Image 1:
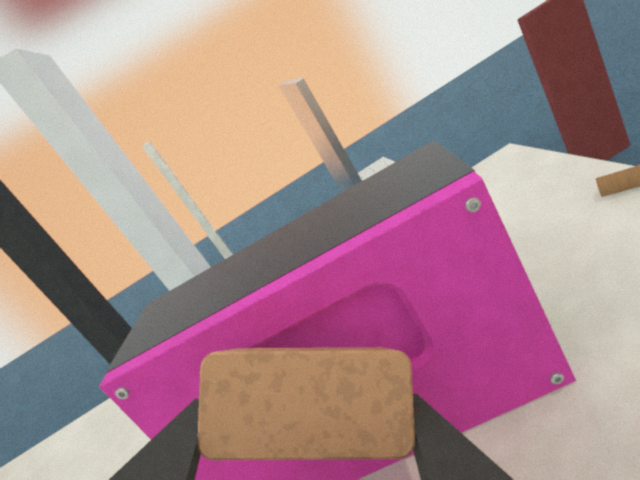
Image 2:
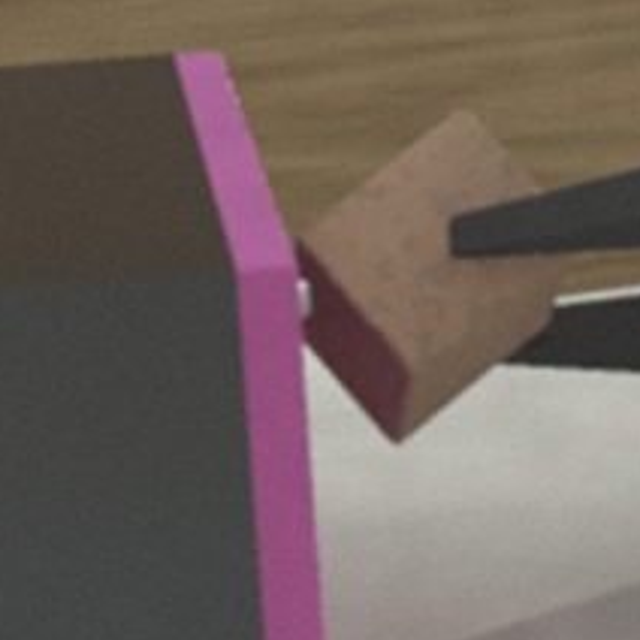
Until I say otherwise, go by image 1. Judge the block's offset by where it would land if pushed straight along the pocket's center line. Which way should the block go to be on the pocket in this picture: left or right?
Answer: right
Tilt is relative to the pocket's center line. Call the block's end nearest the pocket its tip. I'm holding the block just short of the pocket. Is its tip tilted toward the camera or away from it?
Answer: Away from the camera.
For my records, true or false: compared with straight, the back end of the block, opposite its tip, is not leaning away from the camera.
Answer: True
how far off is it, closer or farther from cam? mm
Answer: farther, 2.6 mm
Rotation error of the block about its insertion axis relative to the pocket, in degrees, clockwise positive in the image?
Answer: +31
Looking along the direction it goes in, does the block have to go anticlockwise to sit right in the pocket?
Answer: Yes
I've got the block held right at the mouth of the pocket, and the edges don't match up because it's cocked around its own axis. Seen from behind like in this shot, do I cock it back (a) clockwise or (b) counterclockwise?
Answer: b
